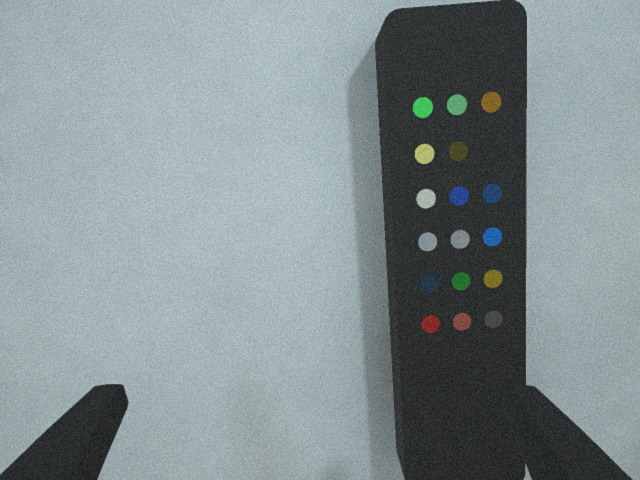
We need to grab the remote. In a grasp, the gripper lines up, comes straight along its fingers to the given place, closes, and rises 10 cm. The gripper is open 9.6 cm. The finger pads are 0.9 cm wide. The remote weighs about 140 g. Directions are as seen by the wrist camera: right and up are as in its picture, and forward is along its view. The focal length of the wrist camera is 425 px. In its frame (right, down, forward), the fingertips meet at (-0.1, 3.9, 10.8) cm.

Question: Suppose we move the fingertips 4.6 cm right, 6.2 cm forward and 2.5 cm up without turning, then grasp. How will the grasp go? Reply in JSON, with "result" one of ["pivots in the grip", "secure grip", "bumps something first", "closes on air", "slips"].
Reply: {"result": "secure grip"}

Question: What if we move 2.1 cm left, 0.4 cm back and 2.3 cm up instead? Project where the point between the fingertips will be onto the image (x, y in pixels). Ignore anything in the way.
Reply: (229, 307)
